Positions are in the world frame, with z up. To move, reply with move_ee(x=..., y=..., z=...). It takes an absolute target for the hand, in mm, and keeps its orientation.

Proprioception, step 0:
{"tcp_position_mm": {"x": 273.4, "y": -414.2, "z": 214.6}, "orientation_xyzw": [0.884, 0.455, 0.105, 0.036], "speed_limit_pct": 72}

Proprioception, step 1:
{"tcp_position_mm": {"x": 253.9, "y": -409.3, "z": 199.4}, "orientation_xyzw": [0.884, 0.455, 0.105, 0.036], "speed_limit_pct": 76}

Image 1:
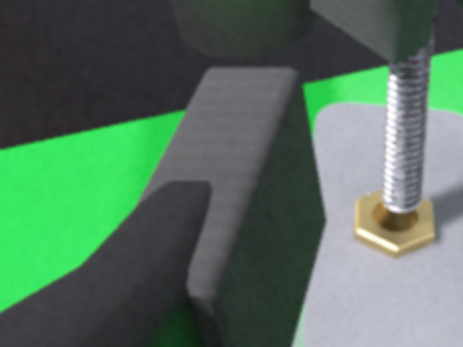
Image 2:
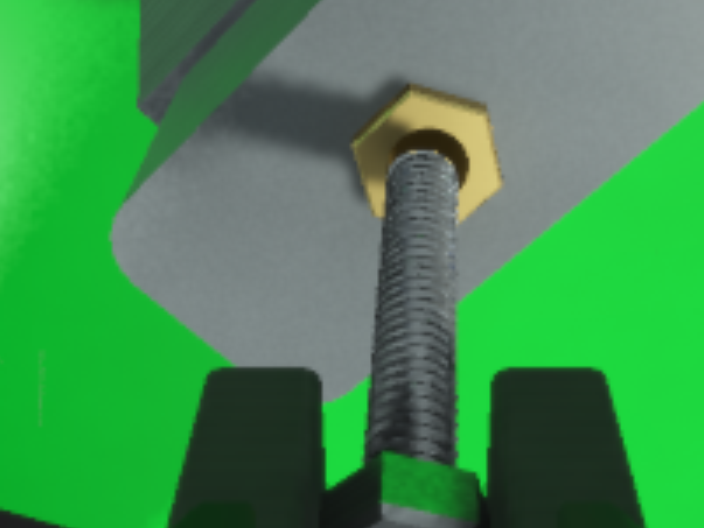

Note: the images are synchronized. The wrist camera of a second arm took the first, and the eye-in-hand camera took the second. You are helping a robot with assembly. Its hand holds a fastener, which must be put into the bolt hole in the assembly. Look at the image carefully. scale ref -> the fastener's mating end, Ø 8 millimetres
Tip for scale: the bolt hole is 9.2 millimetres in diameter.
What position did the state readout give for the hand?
{"x": 253.9, "y": -409.3, "z": 199.4}
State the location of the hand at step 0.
{"x": 273.4, "y": -414.2, "z": 214.6}
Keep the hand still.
move_ee(x=253.9, y=-409.3, z=199.4)
